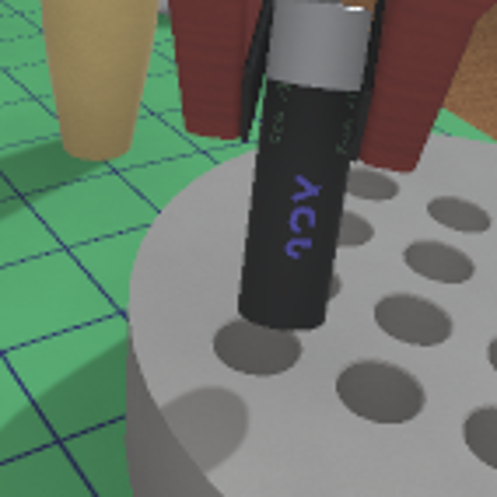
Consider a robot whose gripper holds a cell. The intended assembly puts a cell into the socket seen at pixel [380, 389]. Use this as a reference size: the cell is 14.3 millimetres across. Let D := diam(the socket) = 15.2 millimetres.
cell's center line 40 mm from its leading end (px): [315, 67]
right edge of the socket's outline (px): [423, 400]
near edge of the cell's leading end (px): [273, 330]
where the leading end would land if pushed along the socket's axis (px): [271, 368]
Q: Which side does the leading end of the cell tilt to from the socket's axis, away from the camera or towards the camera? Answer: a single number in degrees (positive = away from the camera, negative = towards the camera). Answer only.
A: -17
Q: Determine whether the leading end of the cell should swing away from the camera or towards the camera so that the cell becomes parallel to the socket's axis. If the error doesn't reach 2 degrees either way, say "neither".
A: away
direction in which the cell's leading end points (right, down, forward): [-0.10, 0.87, 0.47]
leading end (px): [280, 316]
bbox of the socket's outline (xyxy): [336, 360, 422, 421]
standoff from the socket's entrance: 11.5 mm
